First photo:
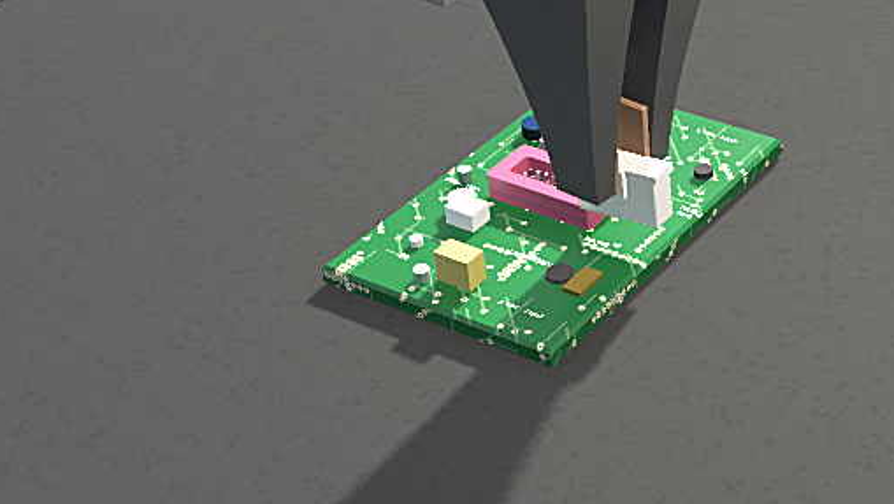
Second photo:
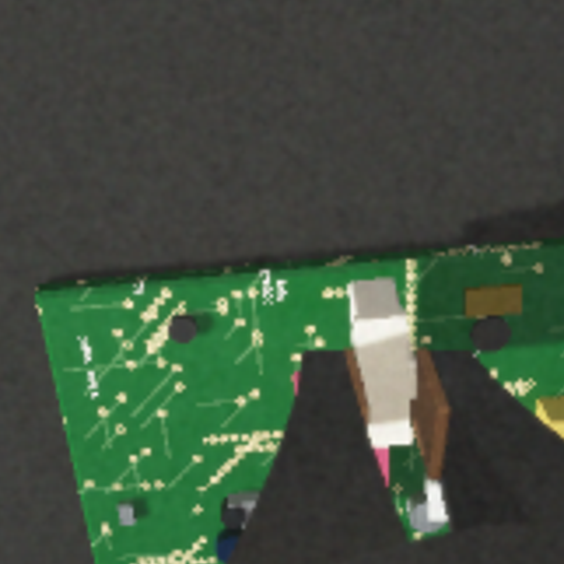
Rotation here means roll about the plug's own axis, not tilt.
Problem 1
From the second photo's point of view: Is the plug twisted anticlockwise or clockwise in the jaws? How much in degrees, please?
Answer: Anticlockwise, 7 deg
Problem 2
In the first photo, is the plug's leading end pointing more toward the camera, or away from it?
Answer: Away
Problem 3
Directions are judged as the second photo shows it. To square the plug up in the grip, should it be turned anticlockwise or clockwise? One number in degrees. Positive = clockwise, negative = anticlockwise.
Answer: 7
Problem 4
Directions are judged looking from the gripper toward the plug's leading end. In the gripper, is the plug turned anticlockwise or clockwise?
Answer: Anticlockwise
